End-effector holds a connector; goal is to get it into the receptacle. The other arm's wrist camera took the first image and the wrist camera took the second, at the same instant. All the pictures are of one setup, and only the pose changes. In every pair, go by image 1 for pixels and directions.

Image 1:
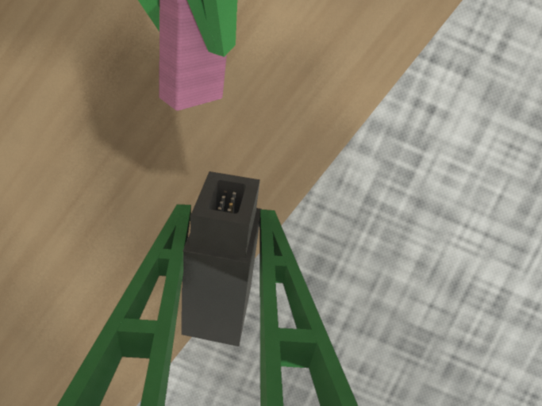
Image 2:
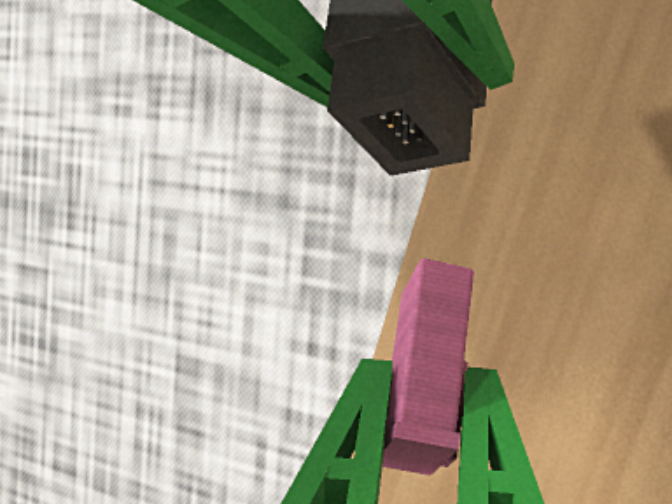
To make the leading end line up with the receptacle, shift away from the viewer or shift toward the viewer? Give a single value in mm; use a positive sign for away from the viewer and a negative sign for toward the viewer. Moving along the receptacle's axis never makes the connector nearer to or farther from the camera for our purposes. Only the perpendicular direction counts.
0.6

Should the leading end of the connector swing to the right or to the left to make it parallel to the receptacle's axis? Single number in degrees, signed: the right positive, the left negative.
2

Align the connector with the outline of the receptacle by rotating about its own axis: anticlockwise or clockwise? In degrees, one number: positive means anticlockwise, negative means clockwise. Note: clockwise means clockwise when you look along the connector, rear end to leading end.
40

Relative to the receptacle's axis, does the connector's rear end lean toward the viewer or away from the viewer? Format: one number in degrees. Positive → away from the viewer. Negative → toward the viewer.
-2

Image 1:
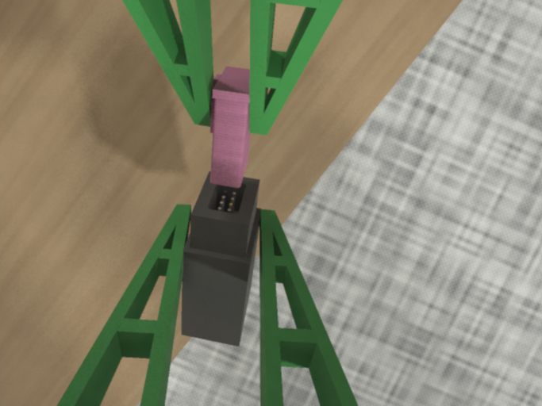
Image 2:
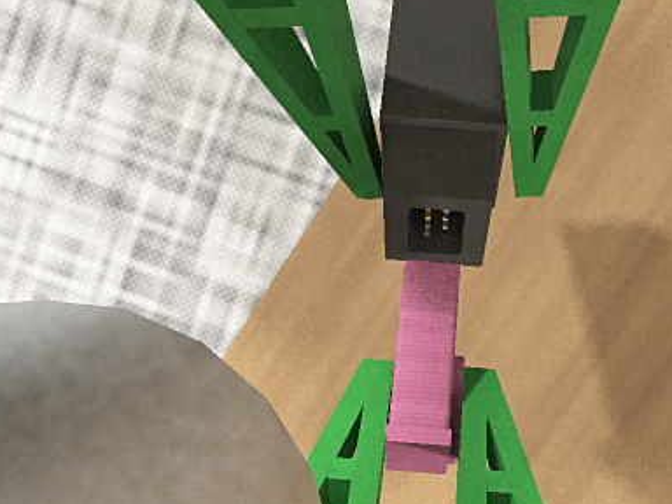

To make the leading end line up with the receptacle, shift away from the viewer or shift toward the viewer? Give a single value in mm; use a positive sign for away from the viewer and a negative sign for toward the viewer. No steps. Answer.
0.0

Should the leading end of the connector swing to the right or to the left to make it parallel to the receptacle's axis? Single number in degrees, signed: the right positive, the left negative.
0

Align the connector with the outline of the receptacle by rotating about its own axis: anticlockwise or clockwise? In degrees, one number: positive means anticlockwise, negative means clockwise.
0

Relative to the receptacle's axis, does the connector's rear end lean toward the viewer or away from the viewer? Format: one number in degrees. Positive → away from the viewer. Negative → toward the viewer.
0

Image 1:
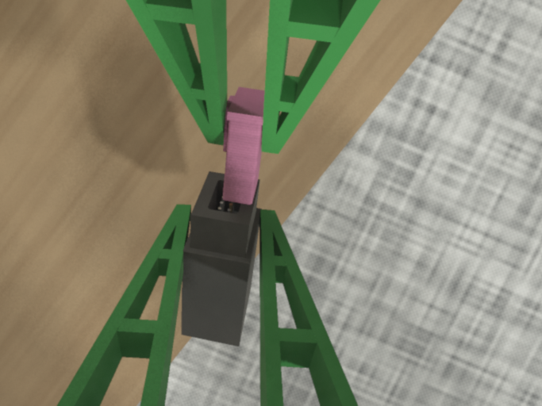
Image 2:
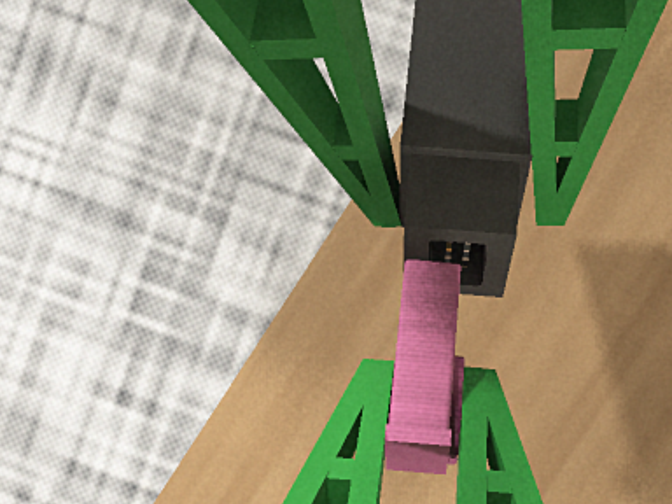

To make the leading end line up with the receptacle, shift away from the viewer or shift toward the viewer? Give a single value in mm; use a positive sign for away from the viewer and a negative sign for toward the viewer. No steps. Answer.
-0.7

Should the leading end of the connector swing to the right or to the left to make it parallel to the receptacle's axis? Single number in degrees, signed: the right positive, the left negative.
0

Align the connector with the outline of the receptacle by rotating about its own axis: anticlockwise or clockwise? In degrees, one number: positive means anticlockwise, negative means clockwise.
0

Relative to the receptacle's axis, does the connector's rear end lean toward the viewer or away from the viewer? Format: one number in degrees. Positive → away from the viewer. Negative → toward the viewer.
0

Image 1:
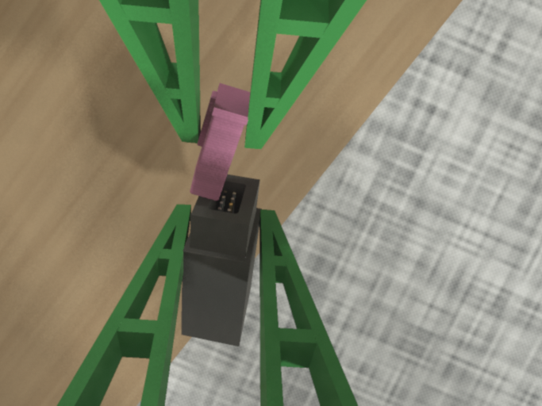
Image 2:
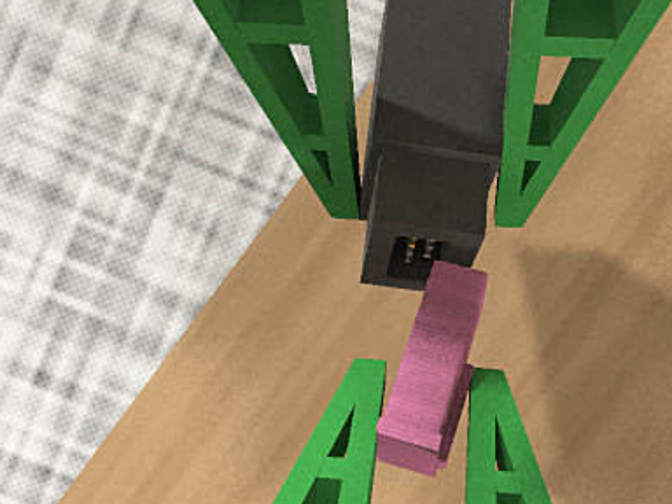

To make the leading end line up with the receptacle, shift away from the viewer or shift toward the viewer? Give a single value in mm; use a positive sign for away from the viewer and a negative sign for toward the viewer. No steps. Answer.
-1.5

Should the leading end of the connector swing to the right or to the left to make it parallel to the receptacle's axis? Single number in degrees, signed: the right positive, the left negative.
12

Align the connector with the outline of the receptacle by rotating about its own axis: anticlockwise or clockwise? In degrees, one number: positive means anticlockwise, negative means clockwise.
-7

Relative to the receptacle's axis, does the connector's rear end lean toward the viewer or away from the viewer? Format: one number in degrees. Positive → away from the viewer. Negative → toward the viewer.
0
